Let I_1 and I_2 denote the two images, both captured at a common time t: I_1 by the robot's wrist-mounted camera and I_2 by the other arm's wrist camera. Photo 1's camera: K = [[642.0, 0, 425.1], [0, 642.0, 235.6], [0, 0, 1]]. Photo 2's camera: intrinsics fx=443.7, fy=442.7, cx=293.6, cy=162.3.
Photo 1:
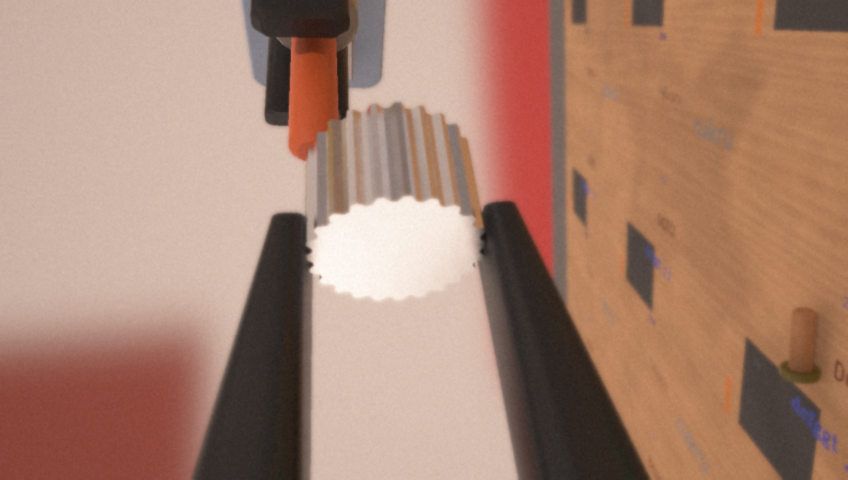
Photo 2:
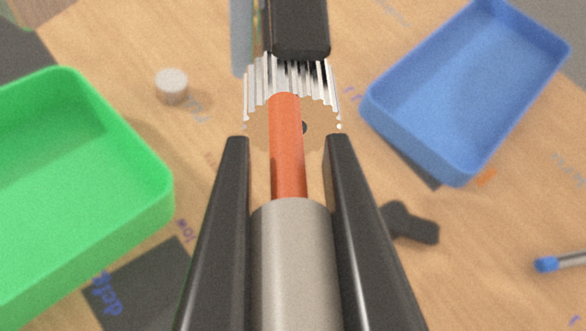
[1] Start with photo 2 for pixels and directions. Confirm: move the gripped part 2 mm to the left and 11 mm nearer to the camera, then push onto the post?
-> Yes. It's already straight, so go ahead.
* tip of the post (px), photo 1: [313, 152]
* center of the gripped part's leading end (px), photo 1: [389, 163]
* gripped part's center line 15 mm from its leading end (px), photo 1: [396, 245]
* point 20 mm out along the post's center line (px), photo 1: [313, 268]
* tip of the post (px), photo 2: [283, 98]
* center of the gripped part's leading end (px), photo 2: [292, 128]
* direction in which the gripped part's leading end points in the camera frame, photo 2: [0.06, 0.82, -0.57]
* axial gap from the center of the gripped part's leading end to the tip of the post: 0 mm
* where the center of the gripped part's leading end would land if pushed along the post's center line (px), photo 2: [292, 128]
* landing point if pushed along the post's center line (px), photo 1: [389, 162]
